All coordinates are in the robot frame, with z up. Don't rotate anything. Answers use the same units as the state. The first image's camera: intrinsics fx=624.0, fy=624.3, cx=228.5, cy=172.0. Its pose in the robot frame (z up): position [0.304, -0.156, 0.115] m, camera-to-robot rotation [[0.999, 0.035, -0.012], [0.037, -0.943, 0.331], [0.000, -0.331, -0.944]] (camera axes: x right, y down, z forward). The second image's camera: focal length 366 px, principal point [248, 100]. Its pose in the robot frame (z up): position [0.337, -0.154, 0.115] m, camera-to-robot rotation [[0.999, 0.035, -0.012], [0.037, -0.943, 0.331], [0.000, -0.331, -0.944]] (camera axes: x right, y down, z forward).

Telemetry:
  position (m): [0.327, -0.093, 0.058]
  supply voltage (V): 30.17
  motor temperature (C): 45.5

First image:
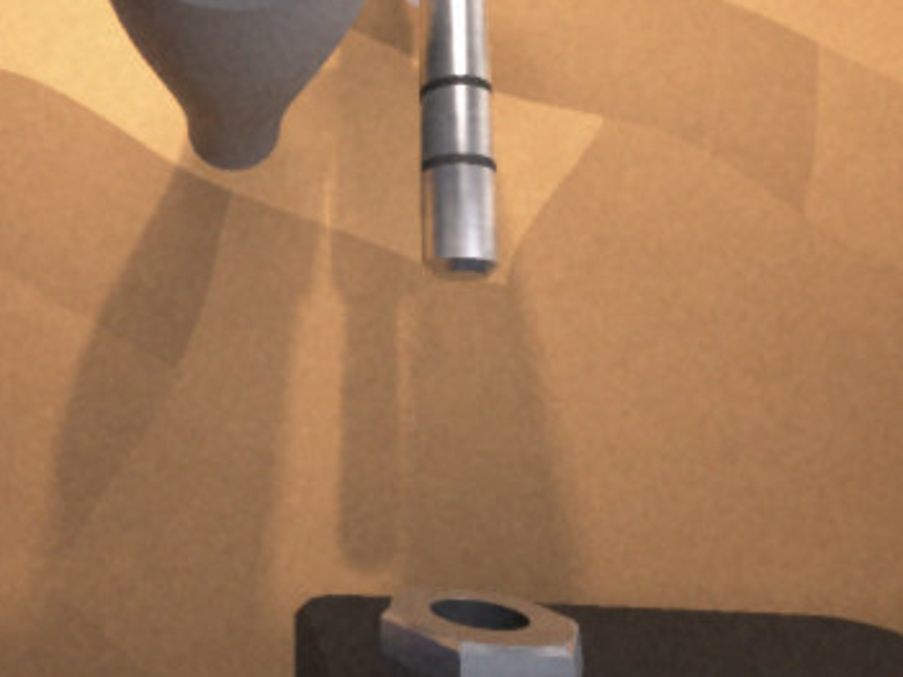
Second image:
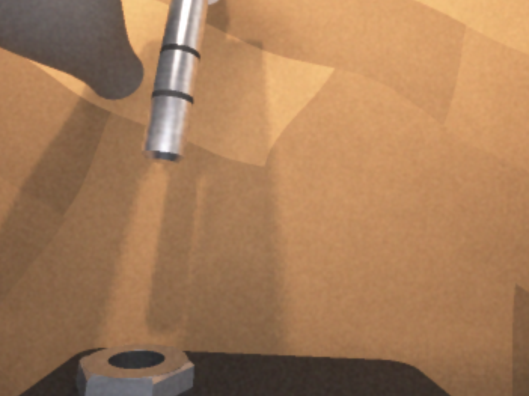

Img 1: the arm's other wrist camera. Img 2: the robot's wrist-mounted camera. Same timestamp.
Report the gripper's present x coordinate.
0.327
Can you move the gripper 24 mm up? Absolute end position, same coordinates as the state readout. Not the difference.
[0.327, -0.093, 0.082]
